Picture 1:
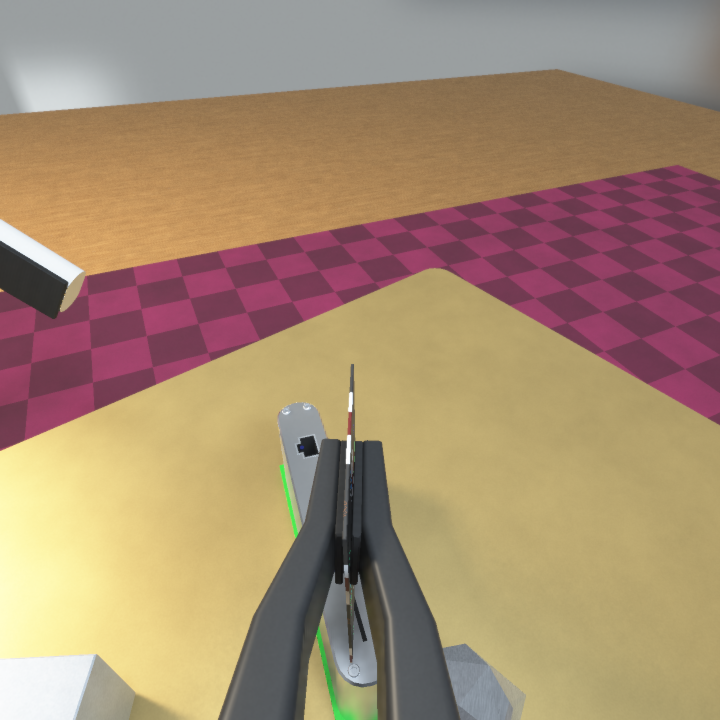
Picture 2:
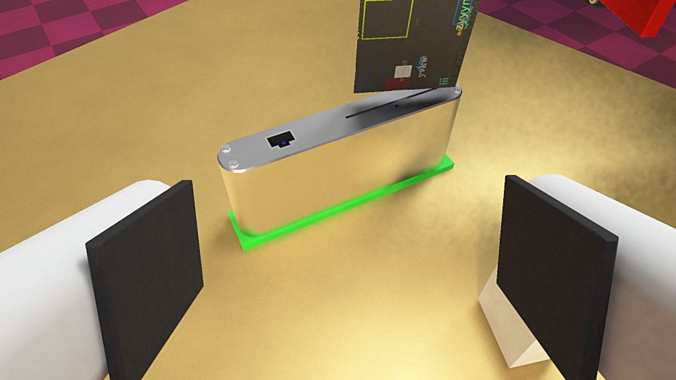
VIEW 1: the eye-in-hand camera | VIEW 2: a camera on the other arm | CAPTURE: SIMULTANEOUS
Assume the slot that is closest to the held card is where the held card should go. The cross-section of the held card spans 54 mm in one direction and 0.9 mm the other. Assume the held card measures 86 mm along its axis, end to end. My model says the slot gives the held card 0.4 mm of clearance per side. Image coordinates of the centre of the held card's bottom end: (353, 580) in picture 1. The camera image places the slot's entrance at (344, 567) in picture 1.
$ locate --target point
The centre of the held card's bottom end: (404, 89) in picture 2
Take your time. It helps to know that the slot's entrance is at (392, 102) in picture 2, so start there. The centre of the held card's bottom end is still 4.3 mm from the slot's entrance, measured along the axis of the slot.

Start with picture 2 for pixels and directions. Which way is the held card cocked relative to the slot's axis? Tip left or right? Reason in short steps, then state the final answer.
Tip at (404, 89)
30 mm back along its center line: (414, 37)
If it were straight, that would be at (412, 37)
The difference has a component of 2.1 px right
At about 2.17 px/mm, that's 2.1 / 2.17 = 1.0 mm
Its top leans asin(1.0 / 30) = 2° that way, so its tip points left
So: left
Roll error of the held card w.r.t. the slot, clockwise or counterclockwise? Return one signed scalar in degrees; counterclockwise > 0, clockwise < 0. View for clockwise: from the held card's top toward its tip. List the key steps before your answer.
Across its tip, its midline runs from (356, 93) to (452, 86)
Matched to the slot, that would run from (361, 103) to (445, 77)
So it's rolled about 18° clockwise
So: -18
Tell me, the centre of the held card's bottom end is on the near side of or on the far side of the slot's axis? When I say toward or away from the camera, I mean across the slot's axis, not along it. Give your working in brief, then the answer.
Picture 2: tip at (404, 89), slot at (392, 102)
Picture 1: tip at (353, 580), slot at (344, 567)
Let g be the gap along the axis, d the offset away from picture 2's camera, and s the offset to the right in picture 2
s ≈ 5.3 mm
In picture 2 it looks 6.9 mm out along the axis: 0.78 g + 0.62 d - 0.01 s = 6.9
In picture 1 it looks 3.5 mm across the axis (right is positive): 0.93 d - 0.36 s = 3.5
Solving: g = 4.3 mm, d = 5.8 mm
So: far side
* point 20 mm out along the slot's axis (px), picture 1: (343, 541)
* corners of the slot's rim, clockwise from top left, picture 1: (325, 509), (329, 508), (366, 638), (362, 639)
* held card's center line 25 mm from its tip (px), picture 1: (352, 549)
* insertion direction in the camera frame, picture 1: [-0.02, 0.75, 0.66]
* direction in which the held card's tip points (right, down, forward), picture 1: [0.00, 0.74, 0.68]
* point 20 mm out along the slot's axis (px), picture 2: (396, 69)
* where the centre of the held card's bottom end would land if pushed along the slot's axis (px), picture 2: (404, 96)
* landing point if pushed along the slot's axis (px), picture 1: (353, 585)
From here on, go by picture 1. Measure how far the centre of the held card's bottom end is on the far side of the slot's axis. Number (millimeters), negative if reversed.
-7.0
